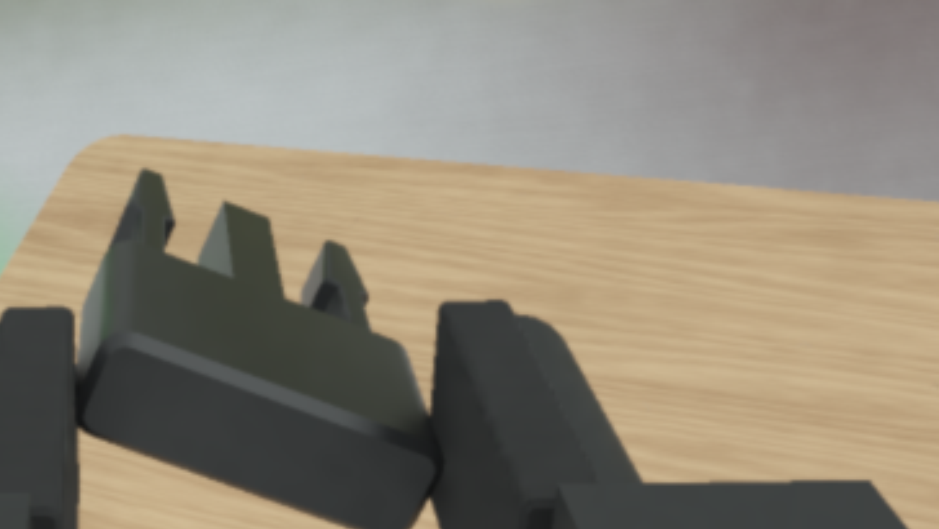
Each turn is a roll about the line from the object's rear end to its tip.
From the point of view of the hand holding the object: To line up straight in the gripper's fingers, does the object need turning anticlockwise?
Yes
